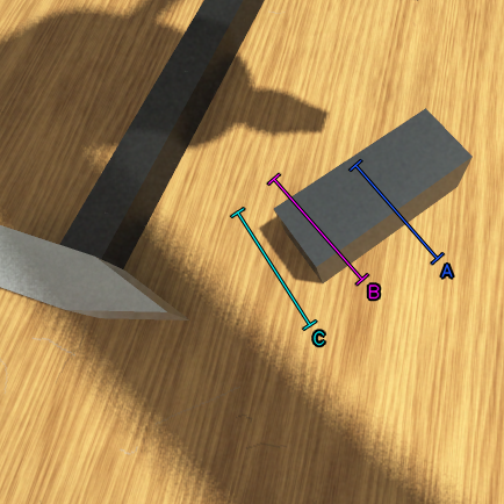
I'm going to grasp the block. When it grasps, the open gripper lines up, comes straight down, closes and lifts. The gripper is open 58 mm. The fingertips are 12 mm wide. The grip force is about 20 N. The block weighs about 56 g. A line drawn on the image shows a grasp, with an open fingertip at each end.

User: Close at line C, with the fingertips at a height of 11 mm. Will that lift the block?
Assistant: No.
